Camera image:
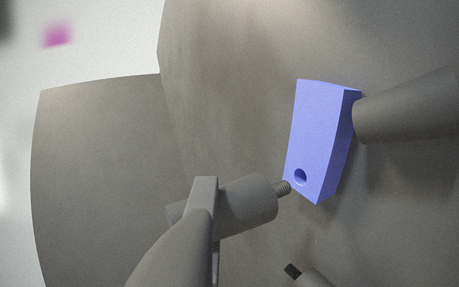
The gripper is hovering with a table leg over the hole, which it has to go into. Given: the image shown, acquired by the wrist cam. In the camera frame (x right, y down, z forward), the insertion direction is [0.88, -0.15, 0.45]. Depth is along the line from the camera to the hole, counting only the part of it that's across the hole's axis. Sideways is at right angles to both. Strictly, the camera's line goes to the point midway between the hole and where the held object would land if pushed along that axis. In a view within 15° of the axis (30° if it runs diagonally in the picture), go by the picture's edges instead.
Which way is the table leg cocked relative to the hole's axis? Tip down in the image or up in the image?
Up
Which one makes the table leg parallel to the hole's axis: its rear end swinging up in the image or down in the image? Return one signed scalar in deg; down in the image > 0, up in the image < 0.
-2
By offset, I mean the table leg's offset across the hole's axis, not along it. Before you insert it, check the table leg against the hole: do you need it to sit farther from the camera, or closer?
Closer
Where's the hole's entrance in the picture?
(300, 177)
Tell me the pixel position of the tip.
(286, 186)
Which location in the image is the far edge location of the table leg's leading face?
(281, 188)
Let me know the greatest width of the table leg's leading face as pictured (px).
15 px
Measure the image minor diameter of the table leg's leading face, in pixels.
10 px
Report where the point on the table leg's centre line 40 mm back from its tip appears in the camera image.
(231, 209)
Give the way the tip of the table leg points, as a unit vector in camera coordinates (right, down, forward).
[0.87, -0.19, 0.46]
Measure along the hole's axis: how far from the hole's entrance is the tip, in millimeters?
11.6 mm
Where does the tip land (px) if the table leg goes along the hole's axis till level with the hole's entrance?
(298, 181)
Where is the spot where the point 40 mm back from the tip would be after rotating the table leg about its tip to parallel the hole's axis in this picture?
(230, 206)
